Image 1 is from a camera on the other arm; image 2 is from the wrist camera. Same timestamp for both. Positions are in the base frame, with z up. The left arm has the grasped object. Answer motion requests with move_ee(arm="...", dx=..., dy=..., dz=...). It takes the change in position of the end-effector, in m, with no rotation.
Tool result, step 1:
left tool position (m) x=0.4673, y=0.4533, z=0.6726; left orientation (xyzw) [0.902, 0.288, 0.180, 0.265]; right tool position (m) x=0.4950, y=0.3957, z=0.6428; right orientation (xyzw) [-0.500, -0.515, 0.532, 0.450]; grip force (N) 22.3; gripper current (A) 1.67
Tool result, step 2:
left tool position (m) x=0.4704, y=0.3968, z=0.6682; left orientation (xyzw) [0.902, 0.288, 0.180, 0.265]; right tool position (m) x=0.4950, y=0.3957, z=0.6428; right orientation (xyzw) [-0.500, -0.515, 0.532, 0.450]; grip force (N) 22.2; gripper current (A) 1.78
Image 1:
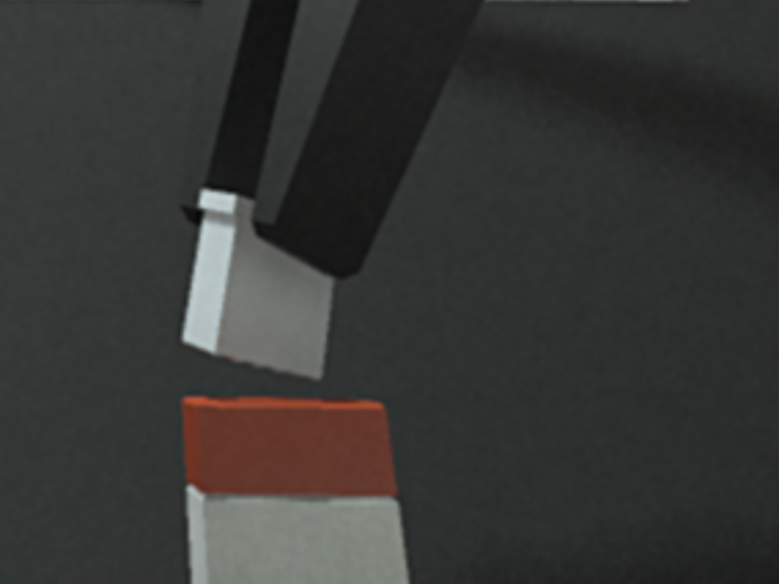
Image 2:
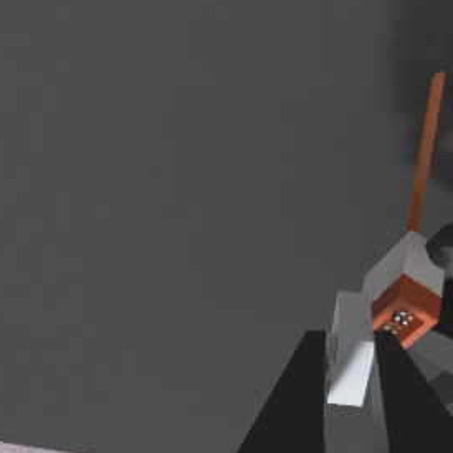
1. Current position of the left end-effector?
x=0.4704, y=0.3968, z=0.6682

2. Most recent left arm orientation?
[0.902, 0.288, 0.180, 0.265]
